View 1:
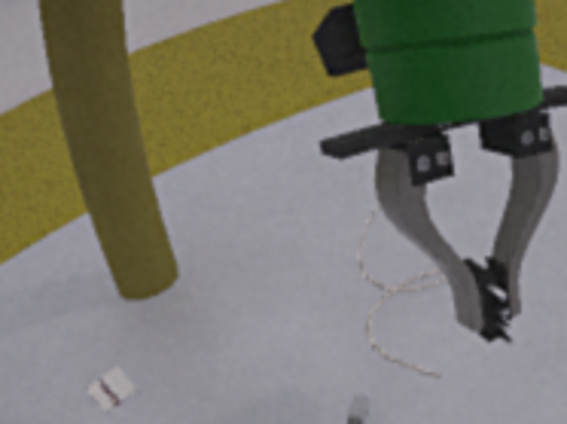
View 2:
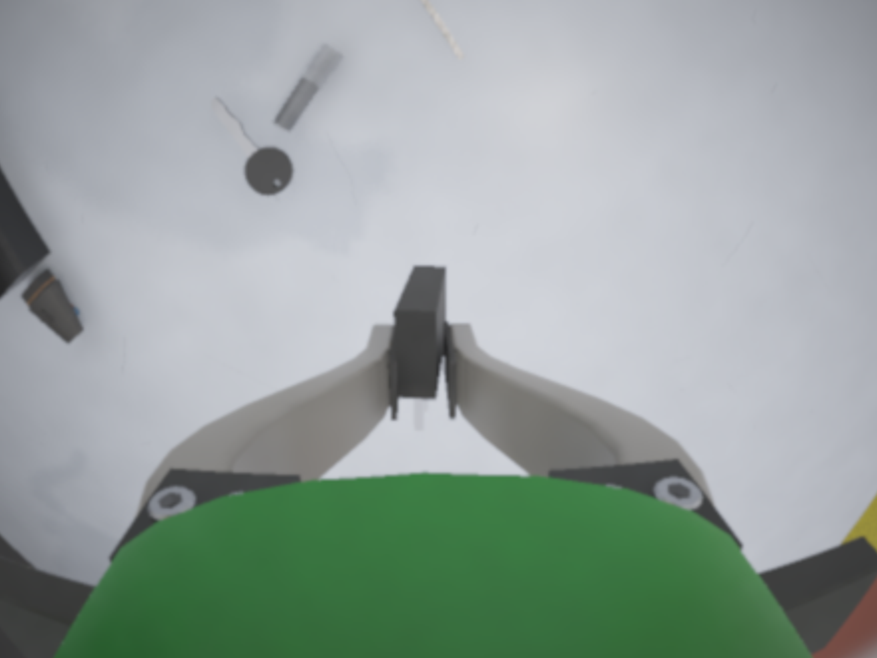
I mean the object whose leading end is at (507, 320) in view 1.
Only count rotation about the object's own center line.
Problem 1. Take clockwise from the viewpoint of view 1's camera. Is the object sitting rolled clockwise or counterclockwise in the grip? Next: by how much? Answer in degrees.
7° counterclockwise

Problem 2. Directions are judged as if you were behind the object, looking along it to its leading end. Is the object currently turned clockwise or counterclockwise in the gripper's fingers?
Clockwise

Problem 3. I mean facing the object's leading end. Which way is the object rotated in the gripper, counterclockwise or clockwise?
Counterclockwise
